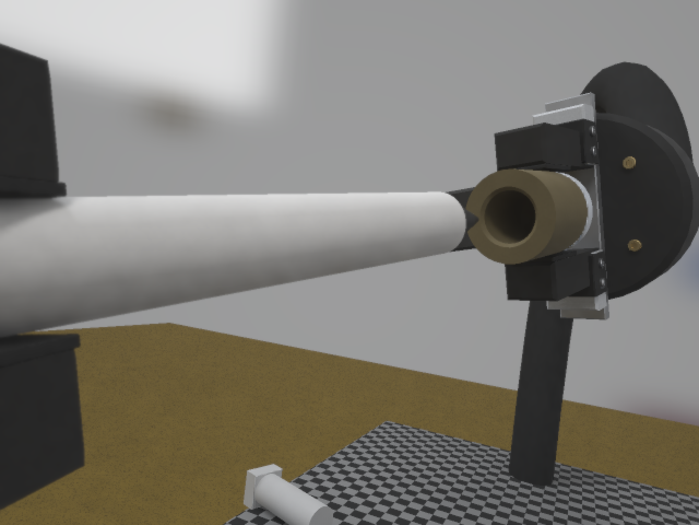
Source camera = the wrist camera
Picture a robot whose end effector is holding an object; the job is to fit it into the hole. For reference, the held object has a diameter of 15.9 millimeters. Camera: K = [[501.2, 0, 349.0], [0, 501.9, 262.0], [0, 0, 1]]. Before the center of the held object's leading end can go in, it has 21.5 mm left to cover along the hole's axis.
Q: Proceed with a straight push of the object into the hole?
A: Yes. It's lined up and straight, so slide it straight in.
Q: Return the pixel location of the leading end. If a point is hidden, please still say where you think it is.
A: (476, 219)
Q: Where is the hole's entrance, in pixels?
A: (507, 217)
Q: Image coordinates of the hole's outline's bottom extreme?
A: (509, 243)
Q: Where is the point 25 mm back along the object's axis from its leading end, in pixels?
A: (429, 224)
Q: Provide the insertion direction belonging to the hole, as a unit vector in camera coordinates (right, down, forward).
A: [0.66, -0.11, 0.74]
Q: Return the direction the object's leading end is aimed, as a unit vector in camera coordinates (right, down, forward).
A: [0.66, -0.11, 0.74]
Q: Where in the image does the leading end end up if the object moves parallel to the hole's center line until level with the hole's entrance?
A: (508, 216)
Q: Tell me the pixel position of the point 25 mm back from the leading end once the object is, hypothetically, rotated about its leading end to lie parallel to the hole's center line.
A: (429, 224)
